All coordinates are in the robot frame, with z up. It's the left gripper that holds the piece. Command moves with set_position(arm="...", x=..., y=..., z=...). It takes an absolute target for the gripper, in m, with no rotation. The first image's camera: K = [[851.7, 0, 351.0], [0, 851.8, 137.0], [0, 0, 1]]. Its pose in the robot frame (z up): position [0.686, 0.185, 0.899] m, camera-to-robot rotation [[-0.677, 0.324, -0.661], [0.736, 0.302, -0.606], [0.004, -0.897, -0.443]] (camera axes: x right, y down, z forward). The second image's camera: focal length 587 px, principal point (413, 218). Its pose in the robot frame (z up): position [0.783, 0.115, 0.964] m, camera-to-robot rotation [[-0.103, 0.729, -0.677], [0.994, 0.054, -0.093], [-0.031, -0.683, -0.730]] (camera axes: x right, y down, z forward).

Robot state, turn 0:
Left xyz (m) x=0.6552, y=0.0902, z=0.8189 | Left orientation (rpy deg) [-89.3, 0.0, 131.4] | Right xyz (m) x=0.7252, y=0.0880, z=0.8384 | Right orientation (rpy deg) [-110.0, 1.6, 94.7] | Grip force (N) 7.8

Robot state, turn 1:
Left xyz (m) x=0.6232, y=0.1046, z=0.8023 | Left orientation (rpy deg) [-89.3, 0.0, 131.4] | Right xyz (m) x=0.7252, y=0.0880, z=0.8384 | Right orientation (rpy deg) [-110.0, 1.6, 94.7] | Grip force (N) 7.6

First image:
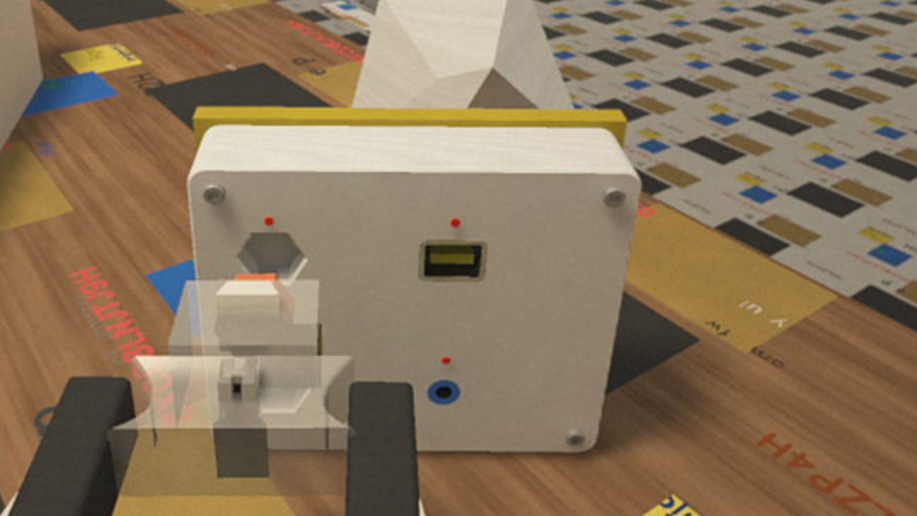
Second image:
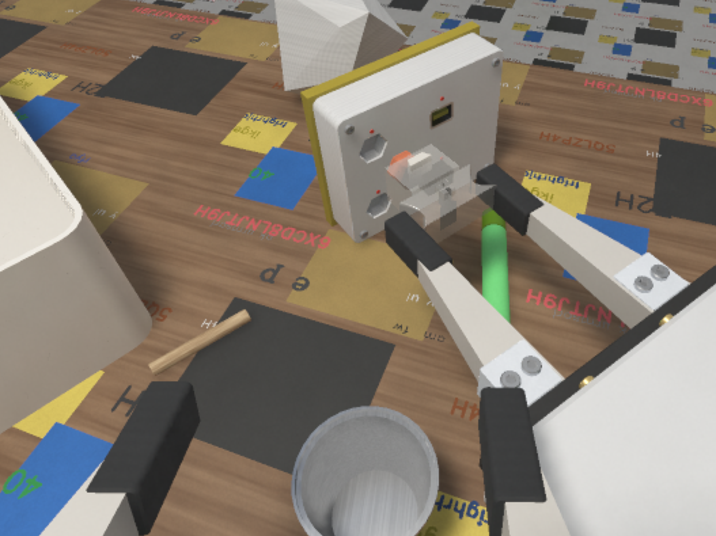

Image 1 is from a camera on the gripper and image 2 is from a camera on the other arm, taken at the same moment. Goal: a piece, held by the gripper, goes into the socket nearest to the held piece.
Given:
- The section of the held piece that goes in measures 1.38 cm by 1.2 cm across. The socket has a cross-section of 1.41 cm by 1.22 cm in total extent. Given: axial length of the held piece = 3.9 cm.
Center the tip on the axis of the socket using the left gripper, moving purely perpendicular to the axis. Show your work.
Now at x=0.6232, y=0.1046, z=0.8023
Move by x=-0.0001, y=0.0001, z=-0.0055
x: 0.6232 - 0.0001 = 0.6231
y: 0.1046 + 0.0001 = 0.1047
z: 0.8023 - 0.0055 = 0.7968
Answer: set_position(arm="left", x=0.6231, y=0.1047, z=0.7968)
